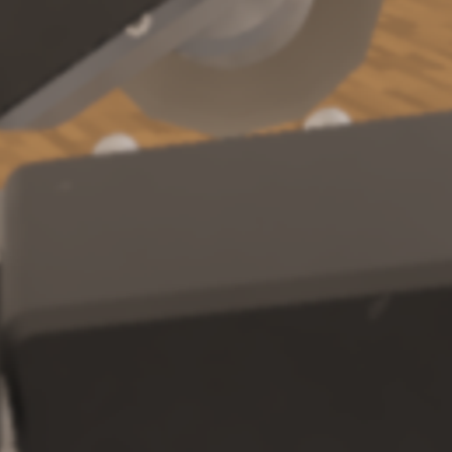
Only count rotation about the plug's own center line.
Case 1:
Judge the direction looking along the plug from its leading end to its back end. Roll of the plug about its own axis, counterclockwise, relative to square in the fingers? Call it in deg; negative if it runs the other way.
-8
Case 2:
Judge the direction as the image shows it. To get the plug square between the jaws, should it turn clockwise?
Yes
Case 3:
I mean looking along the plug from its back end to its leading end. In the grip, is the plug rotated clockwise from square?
No
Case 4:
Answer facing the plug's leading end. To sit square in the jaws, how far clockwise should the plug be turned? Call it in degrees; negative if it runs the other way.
-8
